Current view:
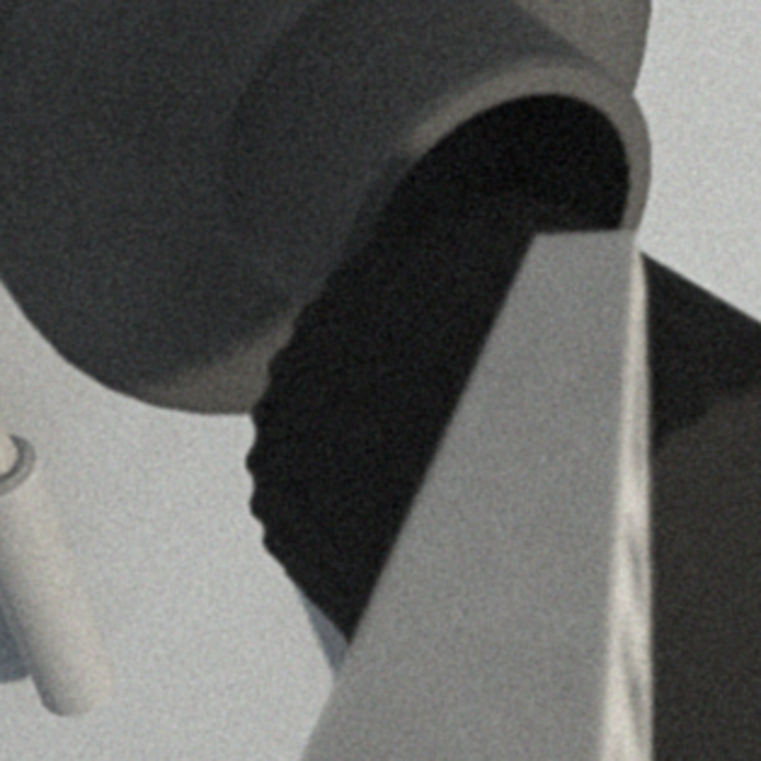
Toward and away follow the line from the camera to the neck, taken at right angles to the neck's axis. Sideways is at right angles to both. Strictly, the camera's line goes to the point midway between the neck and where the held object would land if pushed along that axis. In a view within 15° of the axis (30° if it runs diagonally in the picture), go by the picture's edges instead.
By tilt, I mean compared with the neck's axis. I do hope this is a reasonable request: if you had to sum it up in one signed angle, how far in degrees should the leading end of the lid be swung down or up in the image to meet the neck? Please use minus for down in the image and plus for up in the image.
+6°
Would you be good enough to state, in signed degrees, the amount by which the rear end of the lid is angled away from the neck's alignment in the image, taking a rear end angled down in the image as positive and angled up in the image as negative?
-6°
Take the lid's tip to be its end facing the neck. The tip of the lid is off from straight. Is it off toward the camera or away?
away
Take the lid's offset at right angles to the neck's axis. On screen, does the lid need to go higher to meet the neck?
Yes
